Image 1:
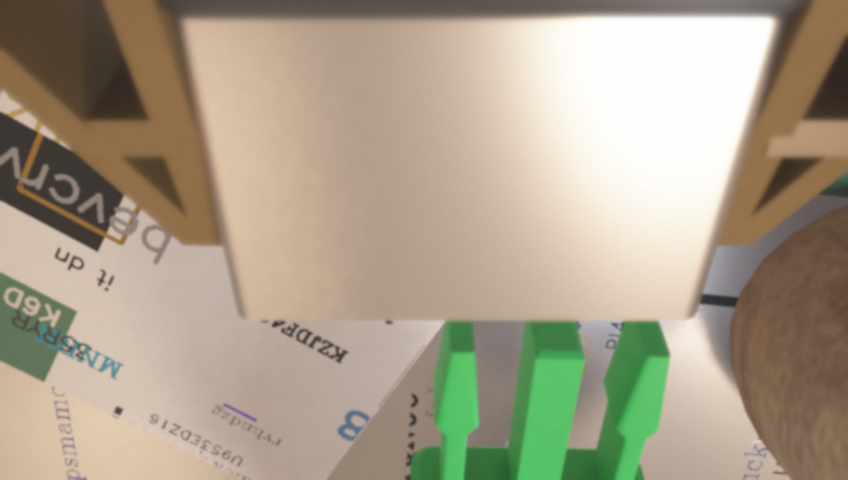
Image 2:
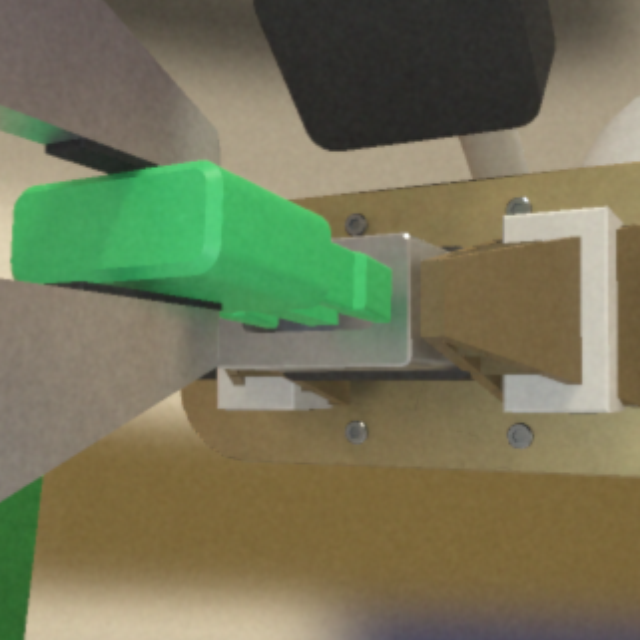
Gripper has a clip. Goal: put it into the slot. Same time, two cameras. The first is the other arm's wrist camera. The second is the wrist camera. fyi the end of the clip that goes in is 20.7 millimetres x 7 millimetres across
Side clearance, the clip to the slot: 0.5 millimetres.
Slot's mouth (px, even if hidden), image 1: [462, 239]
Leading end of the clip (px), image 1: [555, 326]
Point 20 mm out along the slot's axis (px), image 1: [456, 401]
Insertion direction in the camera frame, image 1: [0.00, -0.77, -0.64]
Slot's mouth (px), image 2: [305, 303]
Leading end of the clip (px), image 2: [325, 299]
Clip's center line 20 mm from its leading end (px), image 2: [241, 271]
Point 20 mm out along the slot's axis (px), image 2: [232, 290]
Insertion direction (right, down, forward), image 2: [0.46, 0.02, 0.89]
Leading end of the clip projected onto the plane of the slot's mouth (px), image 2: [359, 305]
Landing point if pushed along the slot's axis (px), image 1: [569, 233]
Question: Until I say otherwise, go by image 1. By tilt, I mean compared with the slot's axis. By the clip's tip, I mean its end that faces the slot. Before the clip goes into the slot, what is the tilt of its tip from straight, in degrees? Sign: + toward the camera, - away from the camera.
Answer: -4°
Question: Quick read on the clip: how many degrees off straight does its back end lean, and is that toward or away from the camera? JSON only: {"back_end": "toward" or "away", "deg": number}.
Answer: {"back_end": "toward", "deg": 4}
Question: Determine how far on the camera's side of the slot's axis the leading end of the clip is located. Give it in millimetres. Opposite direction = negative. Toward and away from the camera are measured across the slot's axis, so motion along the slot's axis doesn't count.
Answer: -1.9
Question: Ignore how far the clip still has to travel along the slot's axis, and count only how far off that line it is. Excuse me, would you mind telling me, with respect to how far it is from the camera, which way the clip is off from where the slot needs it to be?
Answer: Too far from the camera
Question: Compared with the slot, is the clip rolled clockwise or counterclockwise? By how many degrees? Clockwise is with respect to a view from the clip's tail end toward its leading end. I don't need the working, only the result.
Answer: 0°
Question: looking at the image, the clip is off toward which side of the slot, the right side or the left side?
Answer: the right side
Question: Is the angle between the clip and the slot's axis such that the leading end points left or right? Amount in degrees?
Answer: 1° right
